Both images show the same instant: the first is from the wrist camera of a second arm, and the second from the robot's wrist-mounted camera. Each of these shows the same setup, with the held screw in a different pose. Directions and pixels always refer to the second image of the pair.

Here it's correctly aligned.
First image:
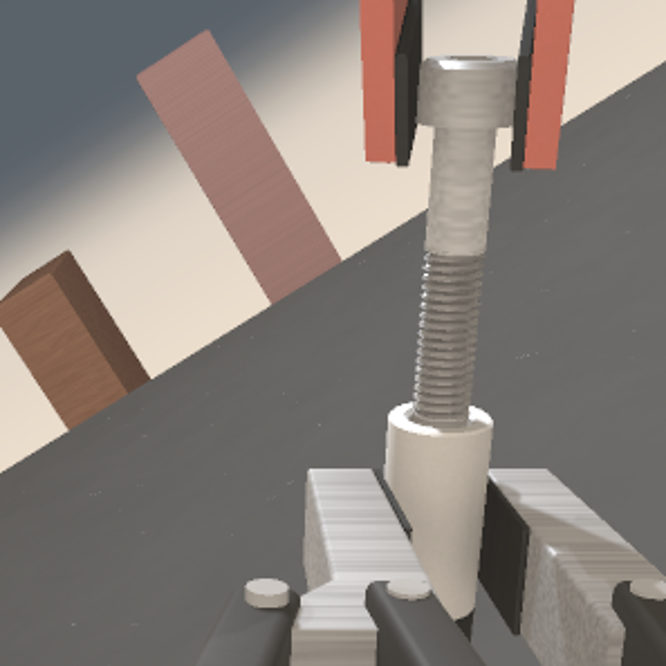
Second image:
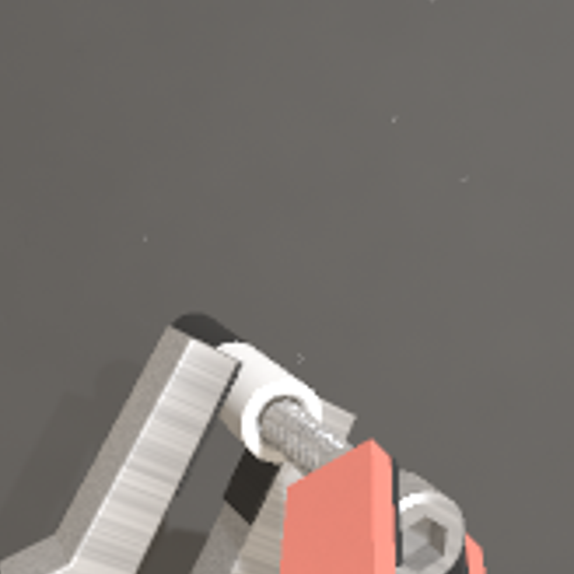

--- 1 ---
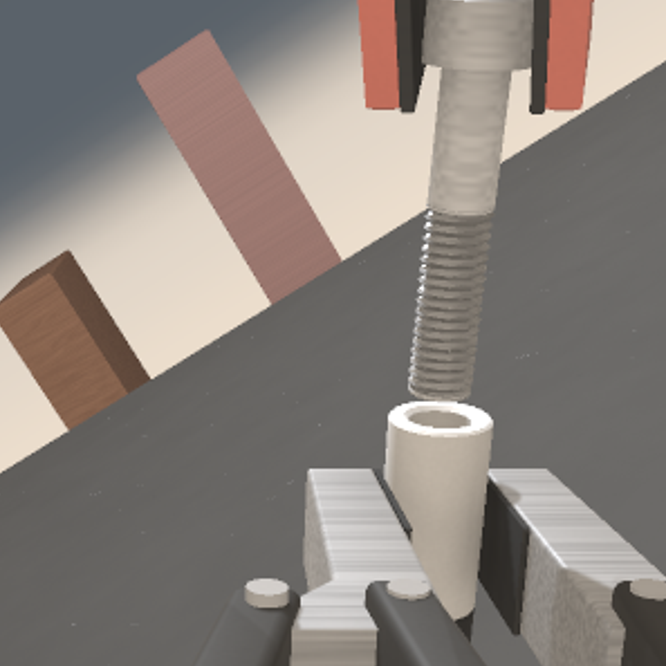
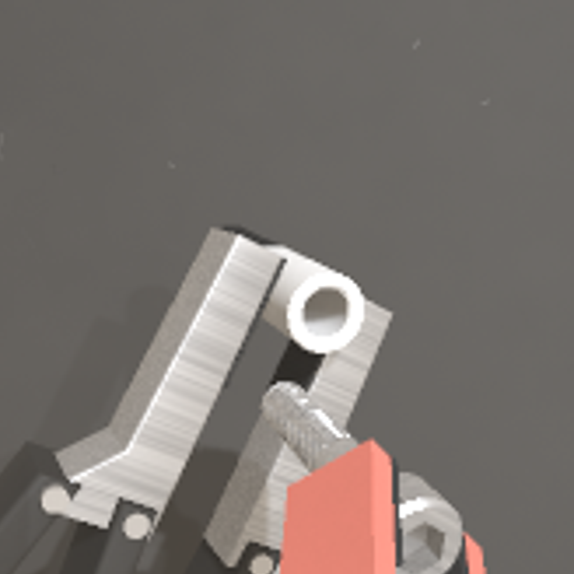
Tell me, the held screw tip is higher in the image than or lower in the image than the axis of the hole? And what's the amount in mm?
lower, 11.8 mm

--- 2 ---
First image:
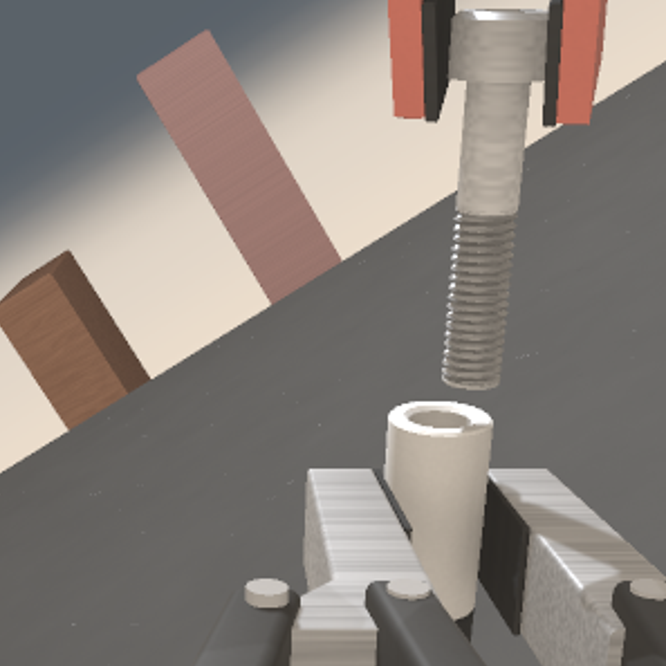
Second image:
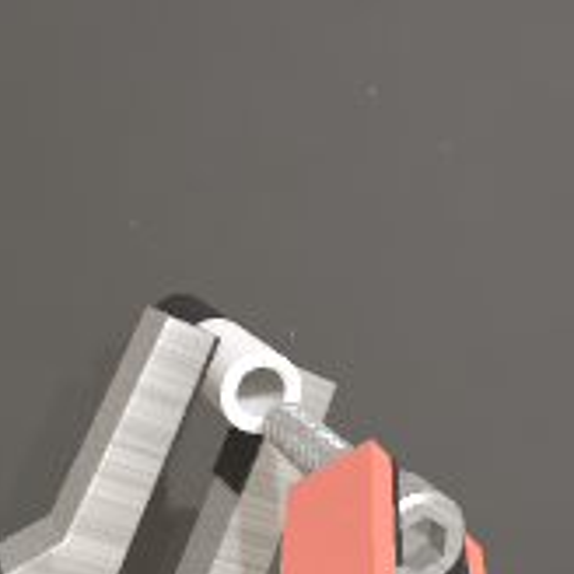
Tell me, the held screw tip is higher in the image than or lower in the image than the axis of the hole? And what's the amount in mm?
lower, 3.5 mm

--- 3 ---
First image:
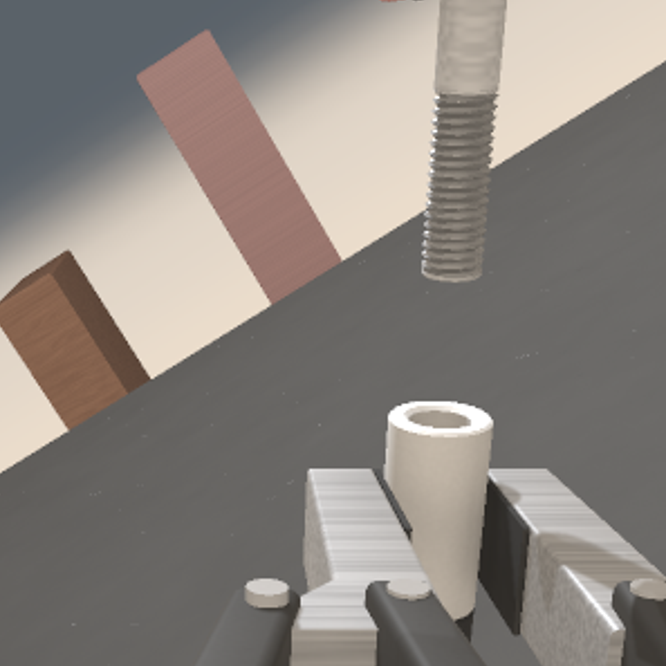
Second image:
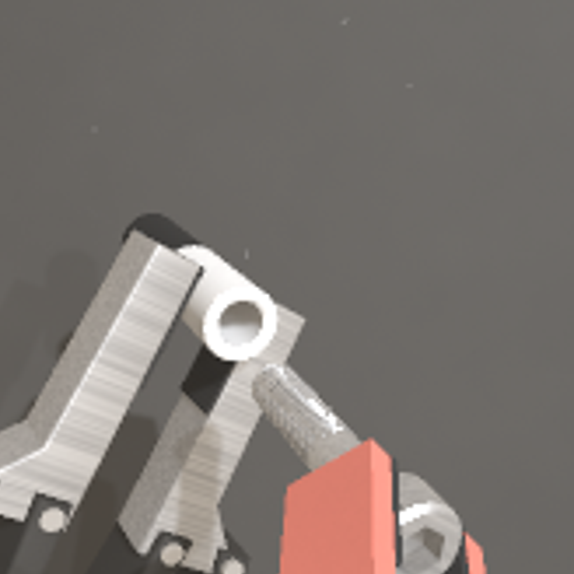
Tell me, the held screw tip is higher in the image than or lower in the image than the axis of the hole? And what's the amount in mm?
lower, 2.4 mm
